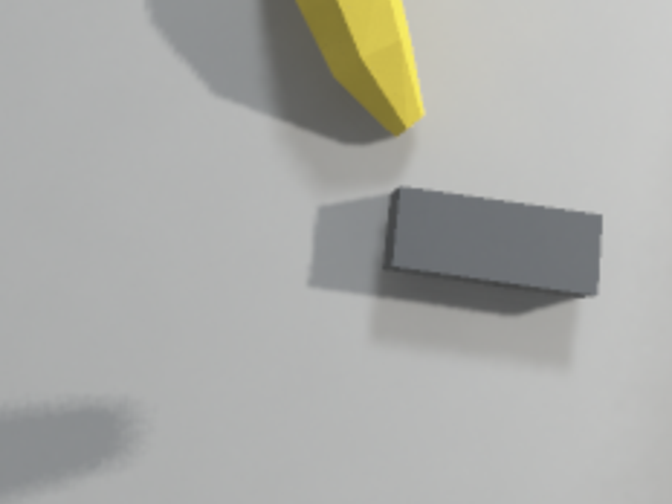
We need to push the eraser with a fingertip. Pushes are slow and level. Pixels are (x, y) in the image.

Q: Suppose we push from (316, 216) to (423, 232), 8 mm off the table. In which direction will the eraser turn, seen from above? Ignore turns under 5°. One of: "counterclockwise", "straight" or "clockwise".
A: straight
